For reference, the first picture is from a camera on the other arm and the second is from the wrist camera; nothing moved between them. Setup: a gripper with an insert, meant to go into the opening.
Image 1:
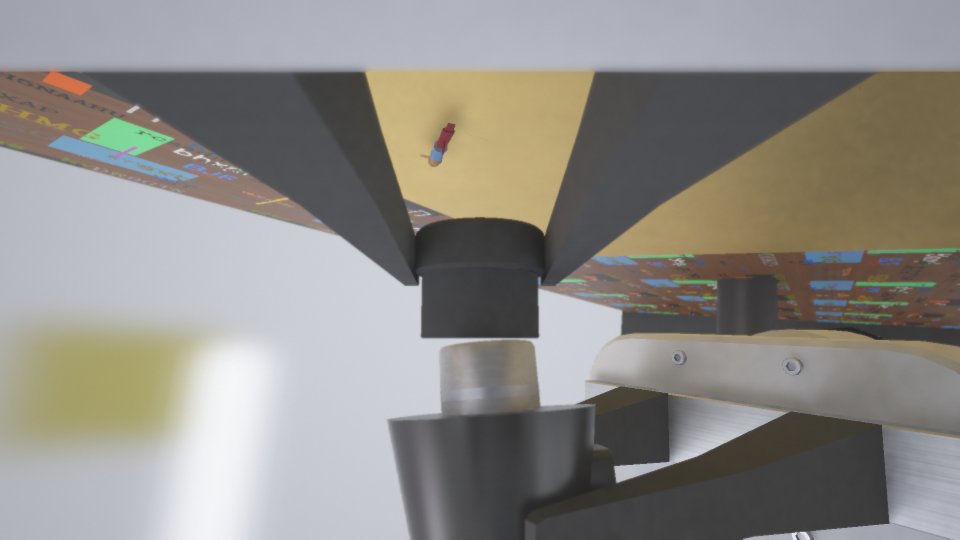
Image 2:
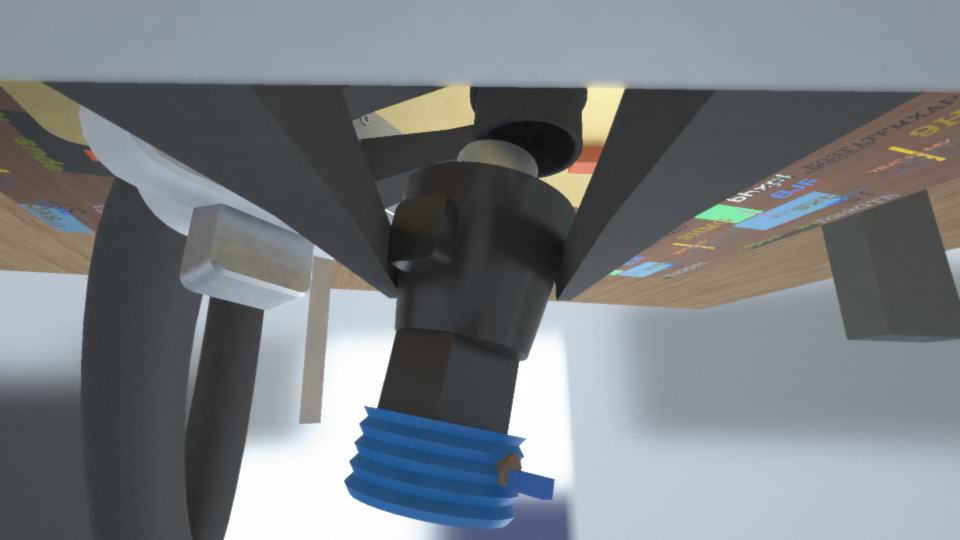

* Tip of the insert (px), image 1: x=486, y=345
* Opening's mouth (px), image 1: x=479, y=338
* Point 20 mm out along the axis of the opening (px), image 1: x=479, y=432
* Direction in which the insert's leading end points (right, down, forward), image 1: [-0.07, -0.96, 0.27]
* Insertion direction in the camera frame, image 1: [0.00, -0.99, 0.15]
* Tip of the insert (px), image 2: x=498, y=162
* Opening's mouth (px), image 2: x=526, y=151
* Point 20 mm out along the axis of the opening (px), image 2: x=525, y=228
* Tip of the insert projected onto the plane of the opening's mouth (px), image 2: x=498, y=157
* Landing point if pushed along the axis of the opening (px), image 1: x=486, y=338
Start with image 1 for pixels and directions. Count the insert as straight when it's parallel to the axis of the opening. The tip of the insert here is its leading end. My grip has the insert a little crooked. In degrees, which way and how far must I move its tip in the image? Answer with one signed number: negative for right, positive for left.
-4°
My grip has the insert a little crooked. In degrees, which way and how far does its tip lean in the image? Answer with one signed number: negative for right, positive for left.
4°
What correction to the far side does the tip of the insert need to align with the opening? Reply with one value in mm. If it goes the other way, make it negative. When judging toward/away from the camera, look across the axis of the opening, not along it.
7.2
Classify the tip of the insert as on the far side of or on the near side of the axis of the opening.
Near side
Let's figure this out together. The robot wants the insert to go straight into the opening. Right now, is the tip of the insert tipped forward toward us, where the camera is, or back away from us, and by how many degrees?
Back away from us, 7 degrees.
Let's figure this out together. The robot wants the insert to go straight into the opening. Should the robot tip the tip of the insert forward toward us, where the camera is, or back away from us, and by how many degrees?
Forward toward us, 7 degrees.
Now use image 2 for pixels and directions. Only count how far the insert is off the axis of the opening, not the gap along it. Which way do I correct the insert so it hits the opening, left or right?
right
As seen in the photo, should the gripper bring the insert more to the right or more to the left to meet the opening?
It should bring it more to the right.
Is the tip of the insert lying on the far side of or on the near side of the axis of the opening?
Far side
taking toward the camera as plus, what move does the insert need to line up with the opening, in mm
+2.7 mm
